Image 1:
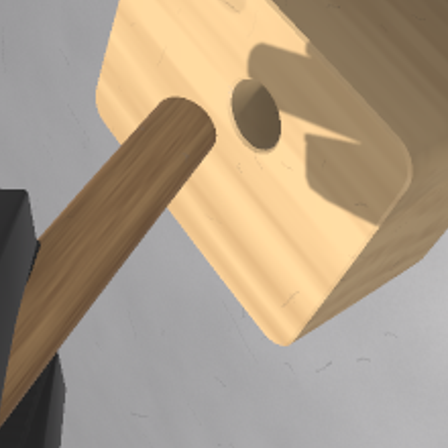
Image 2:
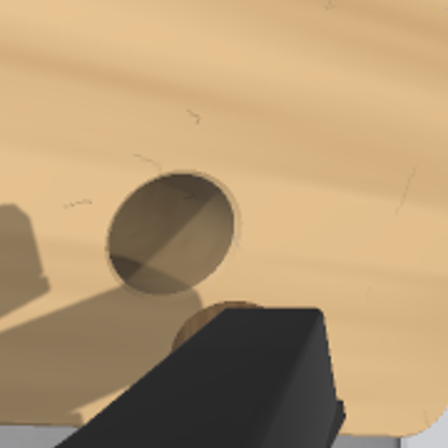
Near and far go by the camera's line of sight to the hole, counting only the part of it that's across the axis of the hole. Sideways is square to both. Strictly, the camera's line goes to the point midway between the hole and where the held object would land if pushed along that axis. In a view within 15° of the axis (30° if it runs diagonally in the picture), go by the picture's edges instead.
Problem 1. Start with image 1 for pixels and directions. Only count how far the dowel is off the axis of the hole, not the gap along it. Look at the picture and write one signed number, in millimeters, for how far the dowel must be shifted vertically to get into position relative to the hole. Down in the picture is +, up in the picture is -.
+1.9 mm

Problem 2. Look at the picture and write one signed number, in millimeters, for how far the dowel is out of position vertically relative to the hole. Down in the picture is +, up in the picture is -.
-1.9 mm

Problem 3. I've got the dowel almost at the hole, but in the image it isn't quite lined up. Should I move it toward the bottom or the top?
bottom

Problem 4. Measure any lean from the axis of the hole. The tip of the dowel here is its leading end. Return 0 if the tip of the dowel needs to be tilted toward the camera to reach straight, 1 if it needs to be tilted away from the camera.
0

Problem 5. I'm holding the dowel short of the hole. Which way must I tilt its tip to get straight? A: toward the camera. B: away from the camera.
A

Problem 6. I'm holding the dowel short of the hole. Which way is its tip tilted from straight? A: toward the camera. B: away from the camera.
B

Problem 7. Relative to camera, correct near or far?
Far

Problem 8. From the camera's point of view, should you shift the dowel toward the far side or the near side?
The far side

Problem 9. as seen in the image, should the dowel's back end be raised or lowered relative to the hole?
it should be raised.
